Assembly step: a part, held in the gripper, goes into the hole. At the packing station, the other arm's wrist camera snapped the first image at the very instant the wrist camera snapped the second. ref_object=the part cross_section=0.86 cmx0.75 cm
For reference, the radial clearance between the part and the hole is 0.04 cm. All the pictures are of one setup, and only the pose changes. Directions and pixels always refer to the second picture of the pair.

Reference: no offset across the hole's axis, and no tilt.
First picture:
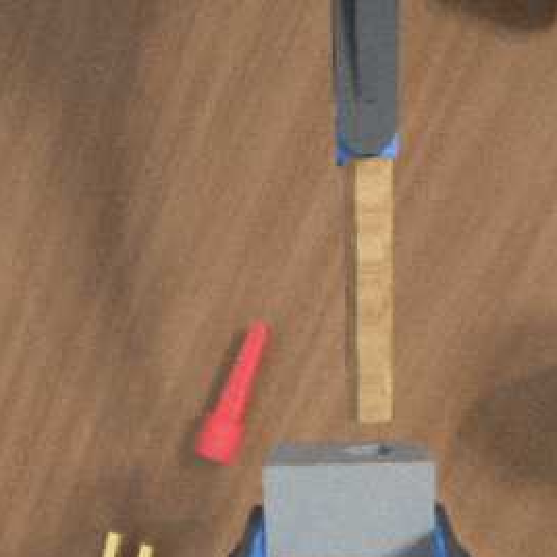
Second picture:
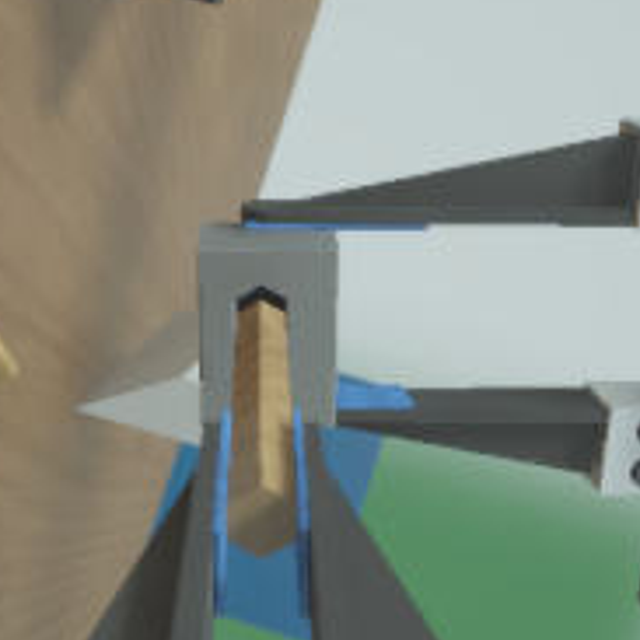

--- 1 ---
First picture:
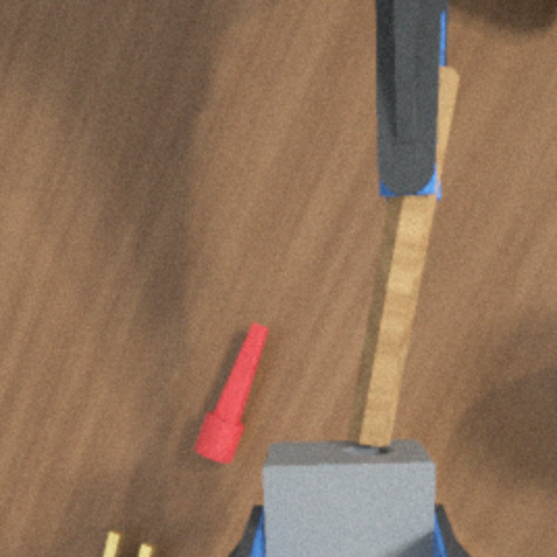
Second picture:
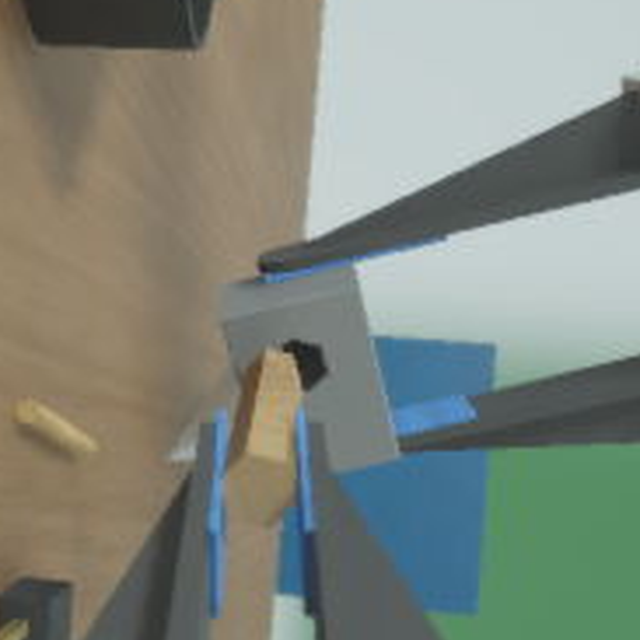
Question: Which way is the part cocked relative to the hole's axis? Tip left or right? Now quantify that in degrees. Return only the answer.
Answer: right, 2°
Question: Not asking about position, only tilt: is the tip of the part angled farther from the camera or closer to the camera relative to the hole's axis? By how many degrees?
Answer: farther, 10°
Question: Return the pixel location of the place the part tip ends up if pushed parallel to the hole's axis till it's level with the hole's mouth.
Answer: (273, 372)

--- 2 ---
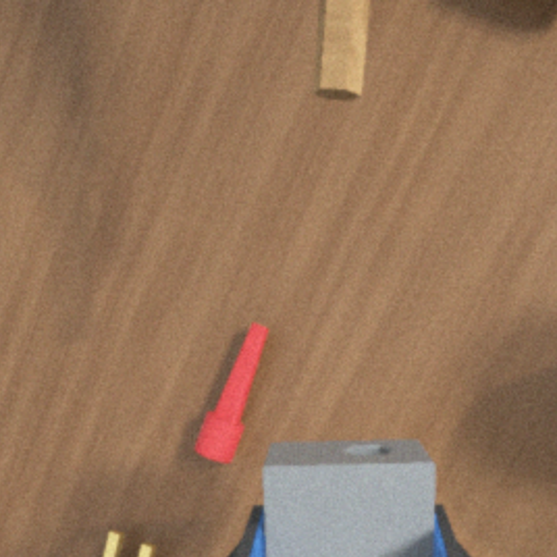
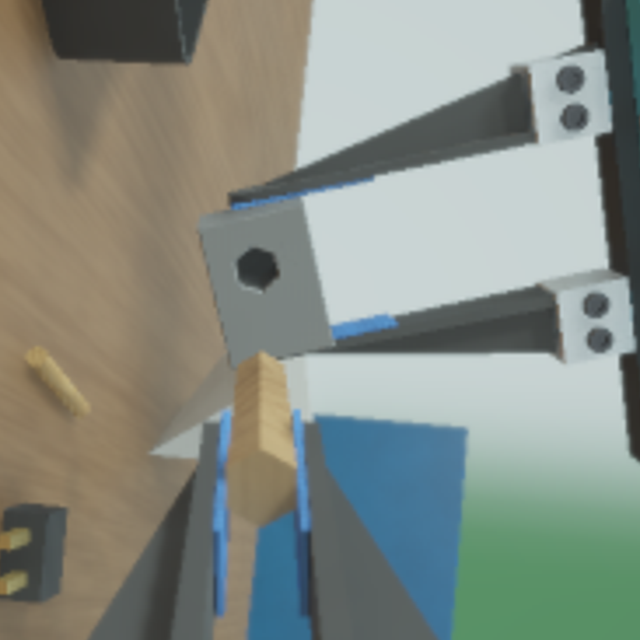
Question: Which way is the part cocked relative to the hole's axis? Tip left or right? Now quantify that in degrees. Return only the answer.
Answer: right, 1°
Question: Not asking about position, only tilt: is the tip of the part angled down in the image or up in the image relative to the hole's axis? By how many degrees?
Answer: down, 6°
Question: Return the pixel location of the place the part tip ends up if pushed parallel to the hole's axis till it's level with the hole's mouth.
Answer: (258, 294)

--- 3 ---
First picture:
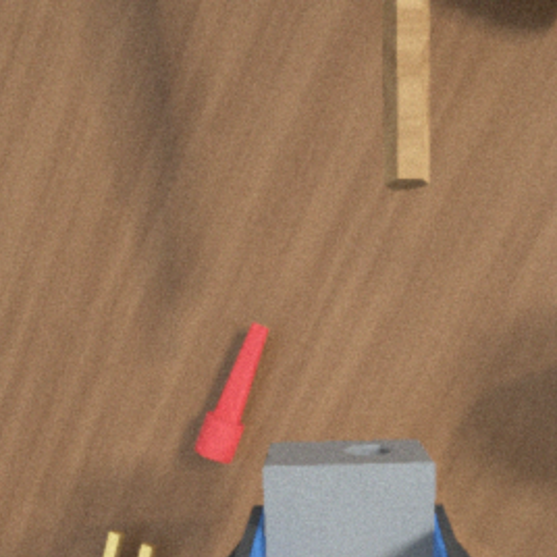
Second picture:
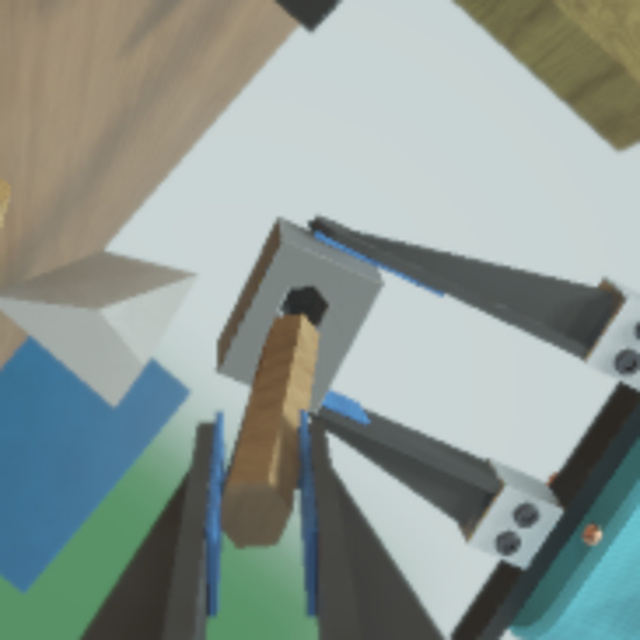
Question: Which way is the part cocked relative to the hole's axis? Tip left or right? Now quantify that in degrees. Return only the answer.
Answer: right, 6°
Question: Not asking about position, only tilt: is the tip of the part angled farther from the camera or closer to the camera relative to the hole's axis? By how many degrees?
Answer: farther, 4°
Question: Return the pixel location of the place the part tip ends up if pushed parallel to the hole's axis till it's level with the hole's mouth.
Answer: (278, 253)
